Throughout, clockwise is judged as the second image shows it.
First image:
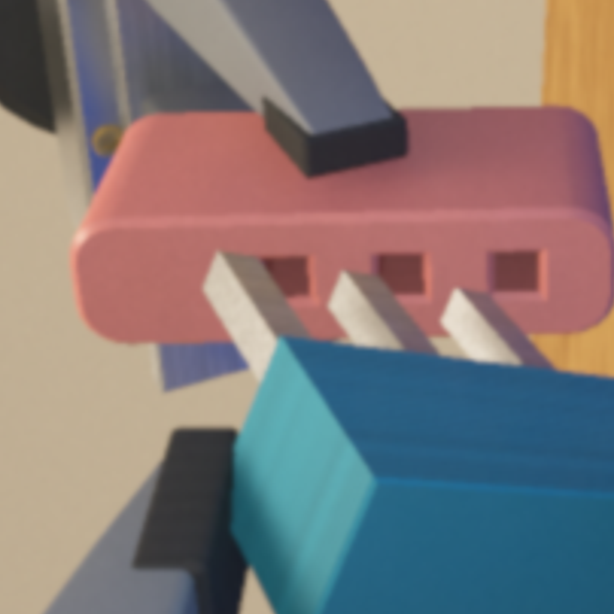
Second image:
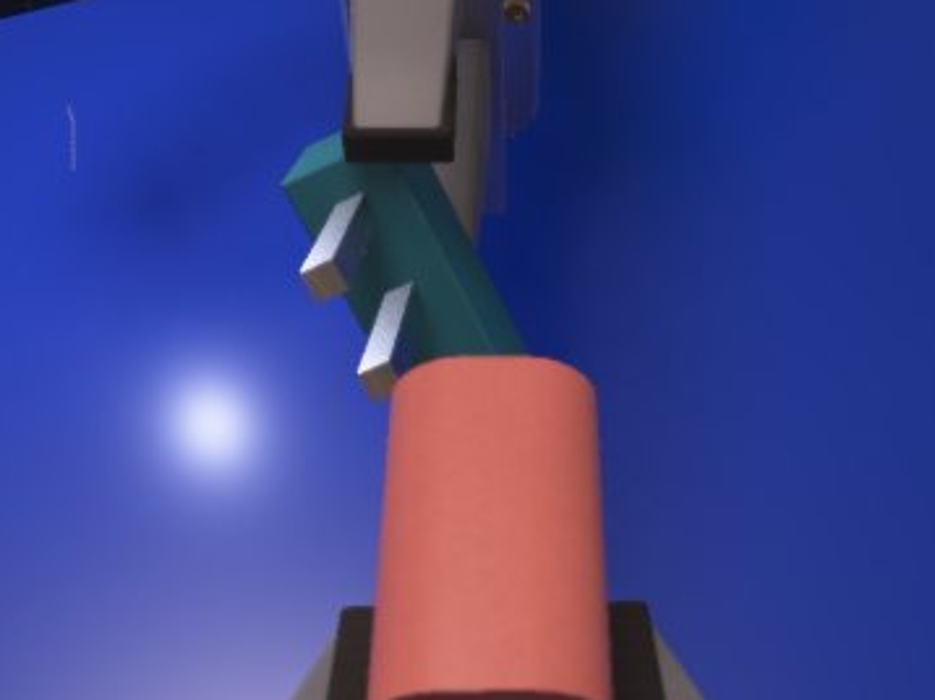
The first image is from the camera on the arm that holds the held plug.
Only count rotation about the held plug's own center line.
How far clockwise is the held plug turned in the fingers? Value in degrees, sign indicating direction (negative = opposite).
-26
